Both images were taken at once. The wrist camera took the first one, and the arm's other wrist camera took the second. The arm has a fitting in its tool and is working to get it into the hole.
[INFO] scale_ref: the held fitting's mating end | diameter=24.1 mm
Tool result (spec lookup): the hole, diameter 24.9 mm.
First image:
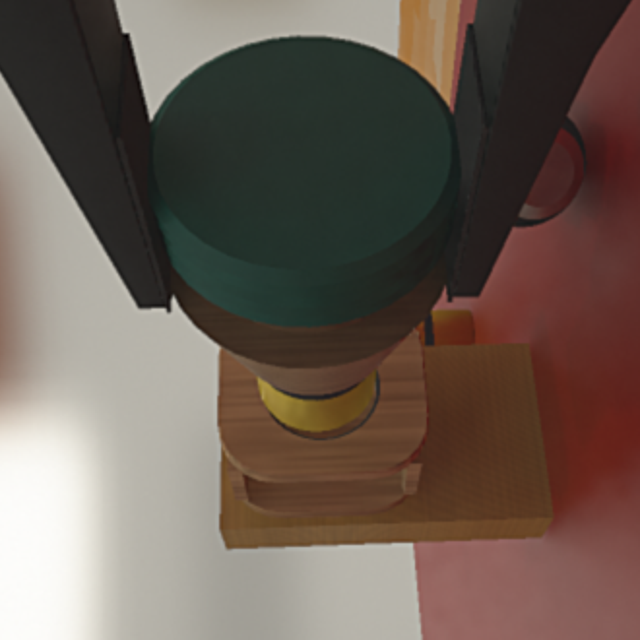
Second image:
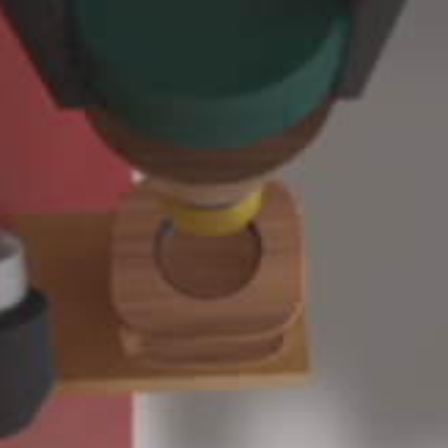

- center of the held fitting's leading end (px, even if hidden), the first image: [317, 380]
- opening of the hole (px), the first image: [321, 386]
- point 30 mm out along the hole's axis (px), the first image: [318, 314]
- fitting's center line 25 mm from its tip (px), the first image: [313, 316]
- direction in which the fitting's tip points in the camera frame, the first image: [0.00, 0.43, 0.90]
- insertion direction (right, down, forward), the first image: [0.00, 0.43, 0.90]
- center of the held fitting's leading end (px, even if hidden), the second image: [209, 191]
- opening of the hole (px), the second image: [207, 248]
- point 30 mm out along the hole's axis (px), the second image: [205, 192]
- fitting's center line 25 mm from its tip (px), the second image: [208, 135]
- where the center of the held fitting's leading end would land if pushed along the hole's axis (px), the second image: [210, 221]
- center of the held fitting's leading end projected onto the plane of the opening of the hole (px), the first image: [318, 415]
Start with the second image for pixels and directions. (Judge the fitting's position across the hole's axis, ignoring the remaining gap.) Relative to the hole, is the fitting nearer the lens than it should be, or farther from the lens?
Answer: Farther
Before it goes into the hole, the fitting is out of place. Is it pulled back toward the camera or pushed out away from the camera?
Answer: Pushed out
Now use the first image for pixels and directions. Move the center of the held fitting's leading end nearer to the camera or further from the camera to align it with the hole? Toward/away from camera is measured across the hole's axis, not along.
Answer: further
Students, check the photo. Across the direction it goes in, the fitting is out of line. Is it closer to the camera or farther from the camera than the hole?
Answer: Closer
